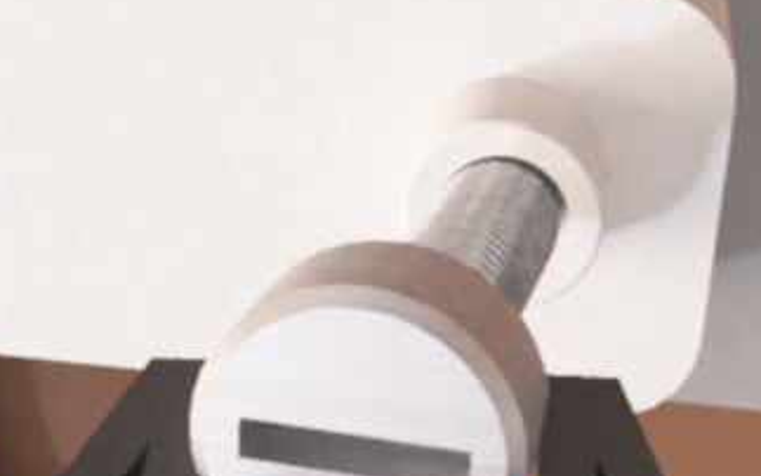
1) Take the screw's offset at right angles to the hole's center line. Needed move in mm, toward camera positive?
-2.4 mm
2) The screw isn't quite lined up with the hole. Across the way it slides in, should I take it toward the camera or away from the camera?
away
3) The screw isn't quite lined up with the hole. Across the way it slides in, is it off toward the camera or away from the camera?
toward
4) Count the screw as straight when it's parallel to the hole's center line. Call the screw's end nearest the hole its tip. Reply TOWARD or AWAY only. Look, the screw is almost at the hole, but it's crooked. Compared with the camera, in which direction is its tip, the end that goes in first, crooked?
AWAY
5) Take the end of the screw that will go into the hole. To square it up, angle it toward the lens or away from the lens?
Toward the lens
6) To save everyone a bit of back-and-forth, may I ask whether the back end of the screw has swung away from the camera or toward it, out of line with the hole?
Toward
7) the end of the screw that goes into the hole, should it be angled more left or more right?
left
